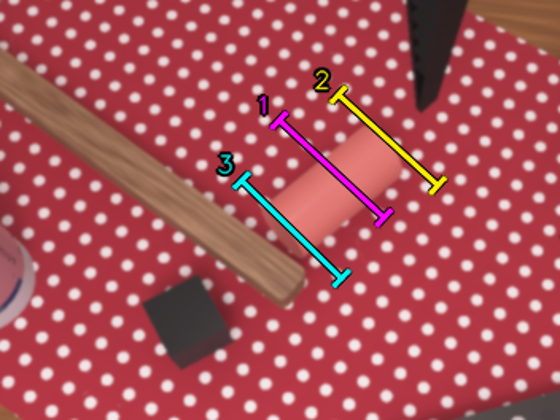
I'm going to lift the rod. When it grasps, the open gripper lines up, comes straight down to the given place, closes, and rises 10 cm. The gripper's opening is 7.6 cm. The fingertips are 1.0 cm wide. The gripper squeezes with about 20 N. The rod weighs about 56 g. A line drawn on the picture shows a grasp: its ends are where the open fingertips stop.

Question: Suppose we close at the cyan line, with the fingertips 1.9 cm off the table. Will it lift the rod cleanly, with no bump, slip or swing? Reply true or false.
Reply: true
